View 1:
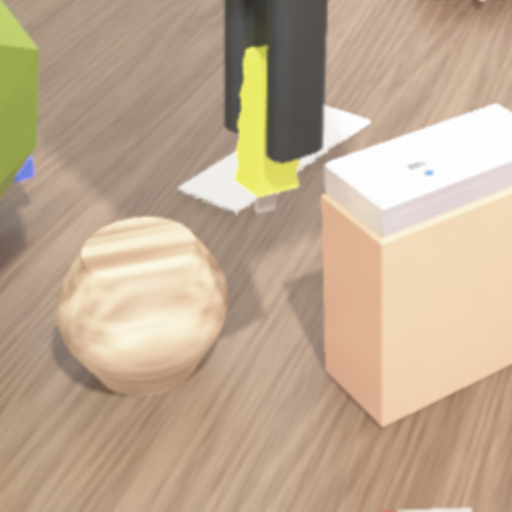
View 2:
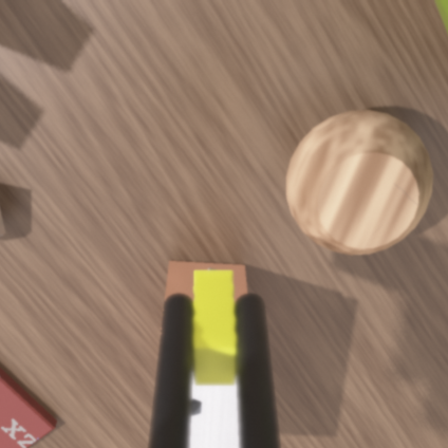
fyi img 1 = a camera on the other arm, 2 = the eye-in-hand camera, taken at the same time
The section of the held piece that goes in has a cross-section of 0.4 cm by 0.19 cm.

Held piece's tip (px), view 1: [263, 209]
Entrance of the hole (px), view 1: [416, 164]
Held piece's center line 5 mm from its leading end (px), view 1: [266, 183]
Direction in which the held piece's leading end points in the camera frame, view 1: [-0.10, 0.96, 0.26]
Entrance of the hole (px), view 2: [196, 407]
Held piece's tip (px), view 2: [213, 275]
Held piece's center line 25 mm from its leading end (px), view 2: [214, 350]
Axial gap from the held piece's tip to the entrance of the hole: 0.9 mm
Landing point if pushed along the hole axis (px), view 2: [213, 274]
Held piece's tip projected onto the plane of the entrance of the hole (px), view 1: [263, 213]
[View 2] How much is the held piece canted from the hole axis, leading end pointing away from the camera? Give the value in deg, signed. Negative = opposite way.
-8
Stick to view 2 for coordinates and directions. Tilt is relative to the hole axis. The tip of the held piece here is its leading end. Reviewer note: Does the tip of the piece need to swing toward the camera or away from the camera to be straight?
The tip needs to swing 8° away from the camera.
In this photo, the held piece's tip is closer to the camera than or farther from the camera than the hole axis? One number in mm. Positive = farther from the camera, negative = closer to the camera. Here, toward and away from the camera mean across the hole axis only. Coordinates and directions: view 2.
-32.4
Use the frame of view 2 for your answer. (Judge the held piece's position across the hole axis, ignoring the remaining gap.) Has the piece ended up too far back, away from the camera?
No
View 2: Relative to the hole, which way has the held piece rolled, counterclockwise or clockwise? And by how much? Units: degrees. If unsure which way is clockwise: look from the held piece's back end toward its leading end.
Counterclockwise, 4°
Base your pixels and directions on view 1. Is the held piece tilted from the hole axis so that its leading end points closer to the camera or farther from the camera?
Closer
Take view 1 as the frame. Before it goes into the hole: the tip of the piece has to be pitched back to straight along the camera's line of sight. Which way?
Away from the lens
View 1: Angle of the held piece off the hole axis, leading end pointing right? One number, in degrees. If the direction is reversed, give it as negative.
-6
